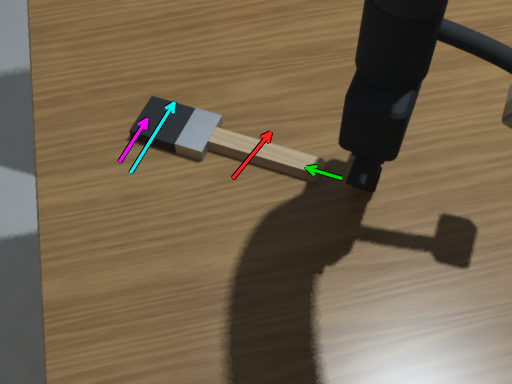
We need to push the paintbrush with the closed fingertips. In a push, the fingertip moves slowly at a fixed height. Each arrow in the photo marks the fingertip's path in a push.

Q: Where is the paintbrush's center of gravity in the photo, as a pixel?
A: (211, 137)
